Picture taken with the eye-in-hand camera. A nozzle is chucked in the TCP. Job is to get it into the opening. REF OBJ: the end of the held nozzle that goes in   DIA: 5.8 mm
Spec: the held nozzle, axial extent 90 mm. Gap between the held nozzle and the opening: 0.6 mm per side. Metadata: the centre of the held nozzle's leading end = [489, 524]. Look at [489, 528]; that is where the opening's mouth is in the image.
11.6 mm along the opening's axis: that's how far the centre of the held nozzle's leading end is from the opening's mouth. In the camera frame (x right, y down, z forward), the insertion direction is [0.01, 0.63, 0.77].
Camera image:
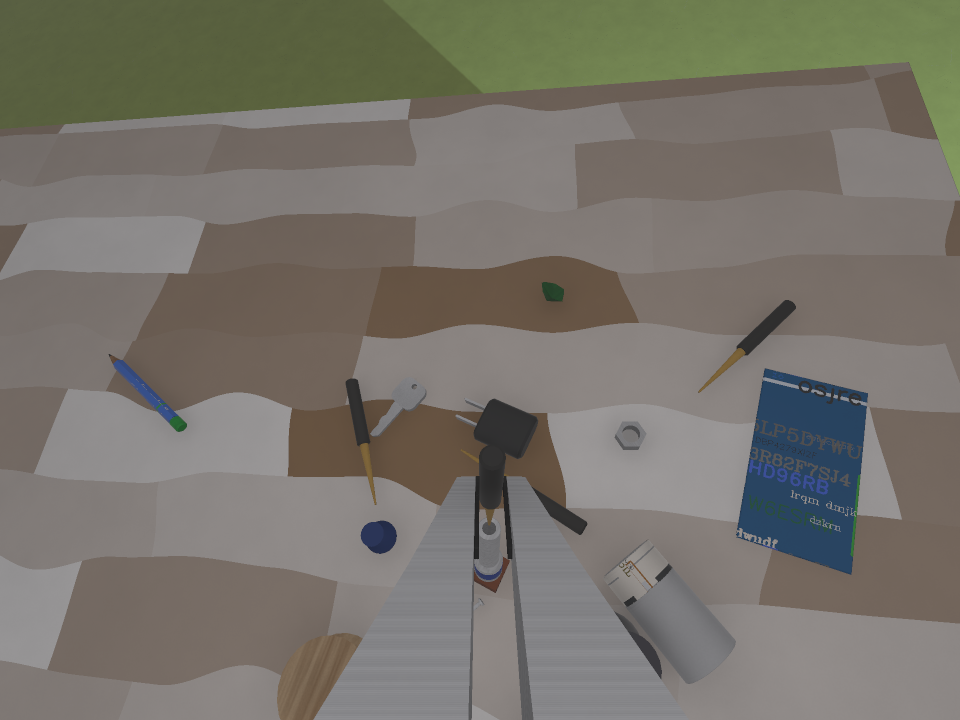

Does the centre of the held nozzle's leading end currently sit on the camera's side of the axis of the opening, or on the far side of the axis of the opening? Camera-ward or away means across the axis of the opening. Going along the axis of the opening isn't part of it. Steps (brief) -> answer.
Tip at [489, 524], opening at [489, 528]
Gap along the axis ≈ 11.6 mm
Pushed straight in, it lands at [488, 533]
Its miss has a component of 5.1 px towards the camera
Scale that way ≈ 1.97 px/mm
Offset = 5.1 / 1.97 = 2.6 mm
Answer: camera's side
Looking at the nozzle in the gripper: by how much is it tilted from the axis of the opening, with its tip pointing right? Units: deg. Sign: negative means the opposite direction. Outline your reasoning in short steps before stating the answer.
Tip at [489, 524]
50 mm back along its center line: [490, 492]
If it were straight, that would be at [490, 476]
The difference has a component of 0.9 px right
At about 2.49 px/mm, that's 0.9 / 2.49 = 0.4 mm
Its tail end leans asin(0.4 / 50) = 0° that way
Answer: 0
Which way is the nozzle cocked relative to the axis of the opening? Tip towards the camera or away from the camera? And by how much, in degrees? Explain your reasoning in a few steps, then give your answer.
Tip at [489, 524]
50 mm back along its center line: [490, 492]
If it were straight, that would be at [490, 476]
The difference has a component of 16.0 px towards the camera
At about 2.31 px/mm, that's 16.0 / 2.31 = 6.9 mm
Its tail end leans asin(6.9 / 50) = 8° that way, so its tip points away from the camera
Answer: away, 8 degrees
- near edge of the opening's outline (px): [489, 535]
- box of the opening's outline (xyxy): [482, 521, 496, 535]
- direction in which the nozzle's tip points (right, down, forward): [0.00, 0.52, 0.85]
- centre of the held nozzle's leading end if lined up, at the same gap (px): [489, 519]
